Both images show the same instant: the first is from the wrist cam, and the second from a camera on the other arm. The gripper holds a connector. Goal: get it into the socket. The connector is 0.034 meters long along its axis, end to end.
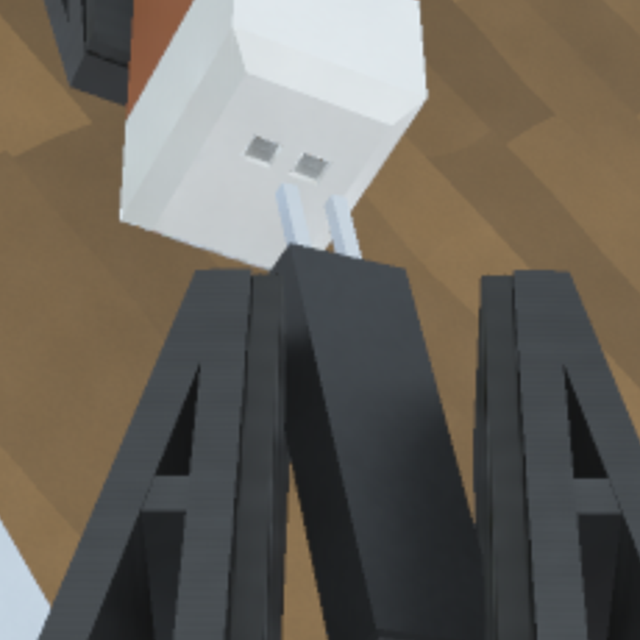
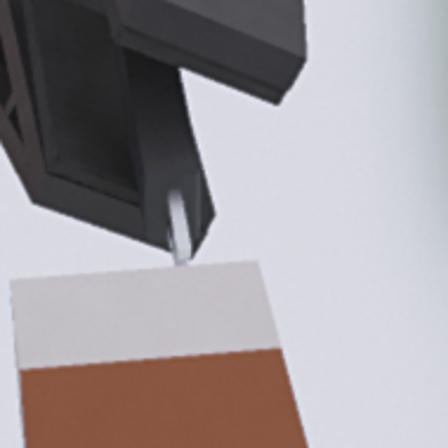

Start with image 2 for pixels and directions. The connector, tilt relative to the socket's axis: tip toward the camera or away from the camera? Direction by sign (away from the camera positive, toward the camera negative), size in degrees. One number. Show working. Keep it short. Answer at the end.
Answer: Tip at (184, 269)
20 mm back along its center line: (152, 99)
If it were straight, that would be at (153, 131)
The difference has a component of 34.0 px toward the camera
At about 9.95 px/mm, that's 34.0 / 9.95 = 3.4 mm
Its back end leans asin(3.4 / 20) = 10° that way, so its tip points away from the camera
So: 10
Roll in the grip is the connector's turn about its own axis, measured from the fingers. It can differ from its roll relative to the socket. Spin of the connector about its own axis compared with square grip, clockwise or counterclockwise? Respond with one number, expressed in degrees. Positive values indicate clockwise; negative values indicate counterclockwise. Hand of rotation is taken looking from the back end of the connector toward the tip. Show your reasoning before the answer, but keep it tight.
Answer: Across its tip, its midline runs from (177, 270) to (191, 268)
Square in the fingers, that would run from (178, 267) to (190, 271)
So it's rolled about 29° clockwise
So: 29
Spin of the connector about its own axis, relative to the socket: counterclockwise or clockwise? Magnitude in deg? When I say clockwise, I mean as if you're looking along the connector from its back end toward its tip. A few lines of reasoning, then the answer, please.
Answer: Across its tip, its midline runs from (177, 270) to (191, 268)
Matched to the socket, that would run from (177, 270) to (191, 269)
So it's rolled about 1° clockwise
So: Clockwise, 1°
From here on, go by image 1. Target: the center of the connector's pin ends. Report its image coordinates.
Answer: (310, 195)
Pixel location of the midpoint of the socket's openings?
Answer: (286, 160)
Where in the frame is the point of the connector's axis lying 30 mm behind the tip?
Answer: (406, 600)
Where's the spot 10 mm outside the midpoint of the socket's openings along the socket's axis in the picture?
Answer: (287, 267)
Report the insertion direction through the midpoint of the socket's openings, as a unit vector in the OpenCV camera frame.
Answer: [-0.03, -0.69, 0.72]
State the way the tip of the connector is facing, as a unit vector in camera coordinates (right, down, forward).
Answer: [-0.18, -0.74, 0.65]
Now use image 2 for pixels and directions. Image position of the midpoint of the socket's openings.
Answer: (157, 323)
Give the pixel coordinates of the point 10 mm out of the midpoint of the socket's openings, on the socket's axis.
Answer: (142, 246)
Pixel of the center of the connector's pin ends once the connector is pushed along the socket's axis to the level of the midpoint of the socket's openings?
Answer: (195, 318)
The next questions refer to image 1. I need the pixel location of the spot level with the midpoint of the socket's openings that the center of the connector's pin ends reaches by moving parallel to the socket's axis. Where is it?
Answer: (309, 130)
